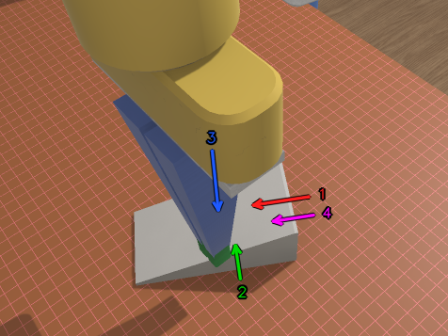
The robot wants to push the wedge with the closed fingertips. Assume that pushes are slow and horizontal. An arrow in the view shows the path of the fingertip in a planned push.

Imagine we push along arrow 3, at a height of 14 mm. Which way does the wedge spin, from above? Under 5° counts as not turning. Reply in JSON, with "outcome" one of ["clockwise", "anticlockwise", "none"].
{"outcome": "anticlockwise"}
